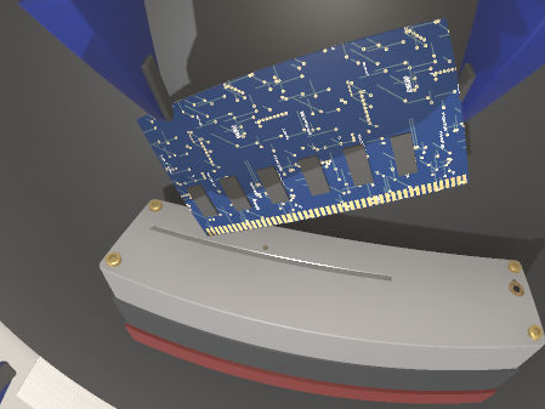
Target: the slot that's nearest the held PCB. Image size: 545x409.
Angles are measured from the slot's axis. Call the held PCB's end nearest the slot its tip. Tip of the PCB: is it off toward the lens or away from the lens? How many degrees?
Toward the lens, 2°
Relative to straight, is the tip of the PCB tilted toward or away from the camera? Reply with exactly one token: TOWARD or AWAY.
TOWARD
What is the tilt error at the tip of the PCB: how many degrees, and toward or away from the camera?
2° toward the camera
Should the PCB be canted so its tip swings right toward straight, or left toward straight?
Left
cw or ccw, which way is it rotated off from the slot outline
ccw
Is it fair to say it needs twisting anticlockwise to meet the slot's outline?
No
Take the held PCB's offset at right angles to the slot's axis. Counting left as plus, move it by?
21.6 mm
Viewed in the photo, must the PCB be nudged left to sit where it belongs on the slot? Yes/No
Yes
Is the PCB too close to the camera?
No.
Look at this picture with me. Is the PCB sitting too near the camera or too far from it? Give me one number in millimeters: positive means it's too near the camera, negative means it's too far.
-2.9 mm
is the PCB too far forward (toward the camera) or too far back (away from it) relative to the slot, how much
too far back, 2.9 mm
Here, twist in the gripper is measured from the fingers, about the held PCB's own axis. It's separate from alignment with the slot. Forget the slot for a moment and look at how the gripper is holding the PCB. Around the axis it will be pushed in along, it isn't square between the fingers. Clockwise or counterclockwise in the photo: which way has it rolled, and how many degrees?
clockwise, 6 degrees
